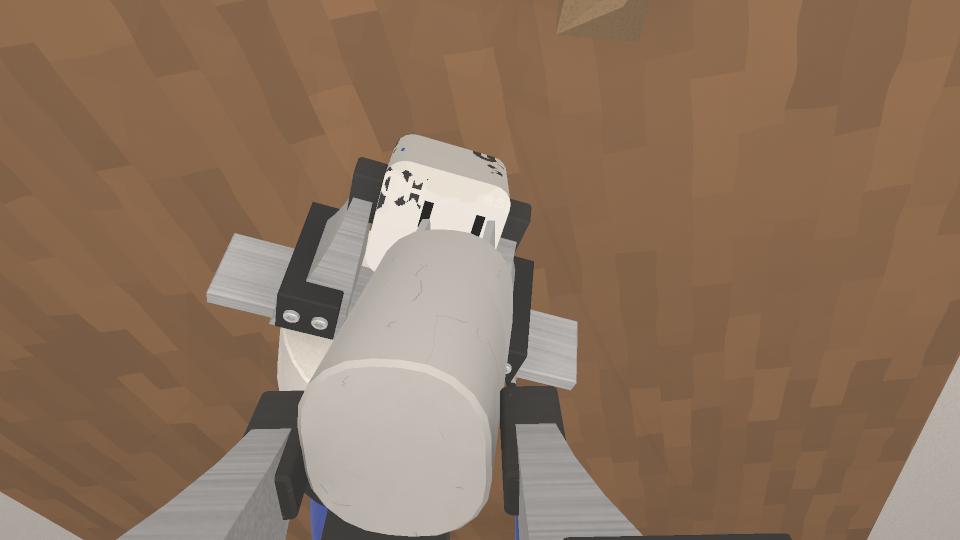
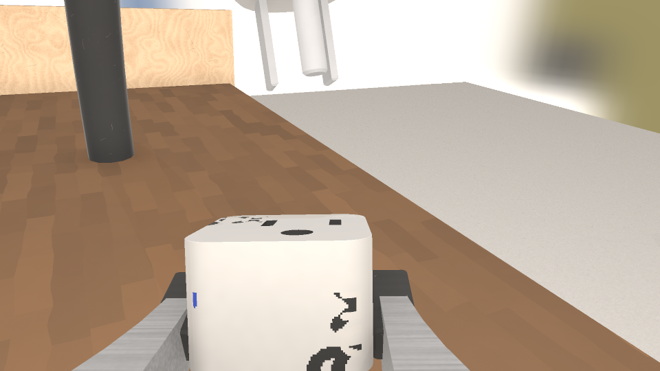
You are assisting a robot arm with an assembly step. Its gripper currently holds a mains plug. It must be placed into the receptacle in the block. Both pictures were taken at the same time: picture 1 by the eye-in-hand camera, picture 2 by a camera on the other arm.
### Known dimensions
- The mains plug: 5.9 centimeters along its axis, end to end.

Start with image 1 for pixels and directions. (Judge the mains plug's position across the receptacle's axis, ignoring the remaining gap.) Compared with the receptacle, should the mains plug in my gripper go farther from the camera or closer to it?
It should go farther from the camera.

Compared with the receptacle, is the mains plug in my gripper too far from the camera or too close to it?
It's too close to the camera.

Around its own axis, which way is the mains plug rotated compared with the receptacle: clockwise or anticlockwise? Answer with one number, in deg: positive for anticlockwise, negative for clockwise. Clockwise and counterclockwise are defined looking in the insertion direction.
18

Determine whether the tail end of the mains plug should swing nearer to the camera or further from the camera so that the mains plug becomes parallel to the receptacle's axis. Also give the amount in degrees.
2 degrees further

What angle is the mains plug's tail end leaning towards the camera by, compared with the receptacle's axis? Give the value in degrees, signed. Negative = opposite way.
2

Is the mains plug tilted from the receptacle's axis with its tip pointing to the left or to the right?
right

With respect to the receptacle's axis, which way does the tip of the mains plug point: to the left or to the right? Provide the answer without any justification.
right
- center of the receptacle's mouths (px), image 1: (445, 240)
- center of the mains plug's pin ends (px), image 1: (459, 258)
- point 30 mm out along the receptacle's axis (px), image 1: (439, 303)
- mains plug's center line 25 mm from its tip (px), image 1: (439, 318)
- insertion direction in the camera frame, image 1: [-0.01, -0.47, 0.88]
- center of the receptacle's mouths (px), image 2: (300, 226)
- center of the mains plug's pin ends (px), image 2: (308, 80)
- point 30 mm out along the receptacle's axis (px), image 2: (296, 59)
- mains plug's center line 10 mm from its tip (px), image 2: (300, 30)
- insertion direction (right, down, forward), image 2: [0.02, 1.00, 0.07]
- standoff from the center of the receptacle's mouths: 27.8 mm
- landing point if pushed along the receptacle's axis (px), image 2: (310, 218)
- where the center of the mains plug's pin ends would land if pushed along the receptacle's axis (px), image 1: (462, 205)
